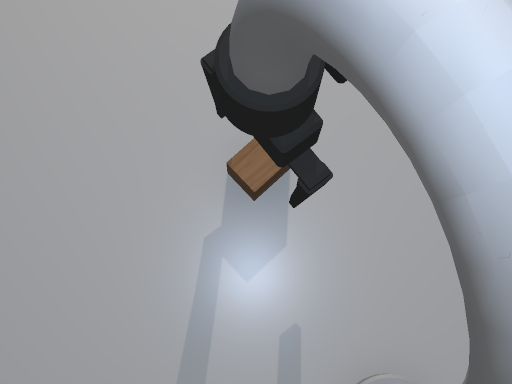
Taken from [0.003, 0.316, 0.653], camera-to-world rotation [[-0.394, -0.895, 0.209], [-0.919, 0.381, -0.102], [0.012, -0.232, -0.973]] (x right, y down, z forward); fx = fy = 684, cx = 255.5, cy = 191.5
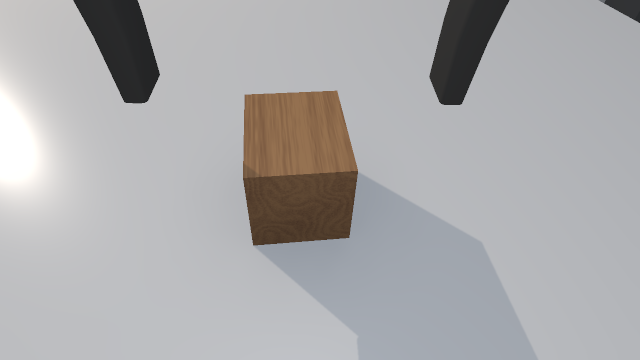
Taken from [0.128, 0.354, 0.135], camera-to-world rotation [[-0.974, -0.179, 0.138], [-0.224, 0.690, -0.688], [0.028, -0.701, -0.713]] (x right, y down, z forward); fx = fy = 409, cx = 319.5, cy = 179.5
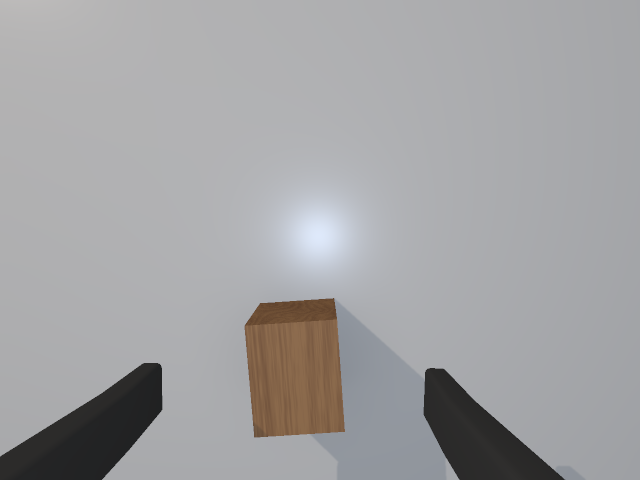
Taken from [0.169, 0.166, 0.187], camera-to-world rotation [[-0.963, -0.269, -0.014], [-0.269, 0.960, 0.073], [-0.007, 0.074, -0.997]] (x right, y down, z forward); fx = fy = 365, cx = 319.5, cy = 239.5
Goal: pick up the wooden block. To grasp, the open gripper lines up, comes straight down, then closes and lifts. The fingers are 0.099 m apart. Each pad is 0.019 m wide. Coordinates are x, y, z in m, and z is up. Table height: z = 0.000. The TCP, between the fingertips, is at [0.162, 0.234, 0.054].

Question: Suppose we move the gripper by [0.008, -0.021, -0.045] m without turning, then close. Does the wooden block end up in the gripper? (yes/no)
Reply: yes

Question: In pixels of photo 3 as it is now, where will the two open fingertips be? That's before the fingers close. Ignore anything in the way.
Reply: [195, 300] and [395, 303]

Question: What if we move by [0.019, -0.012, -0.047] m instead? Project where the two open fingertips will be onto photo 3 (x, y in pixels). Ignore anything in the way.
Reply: [171, 311] and [369, 314]

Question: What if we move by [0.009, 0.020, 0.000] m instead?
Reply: [127, 431] and [387, 436]

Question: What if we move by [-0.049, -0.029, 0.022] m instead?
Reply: [305, 375] and [622, 381]
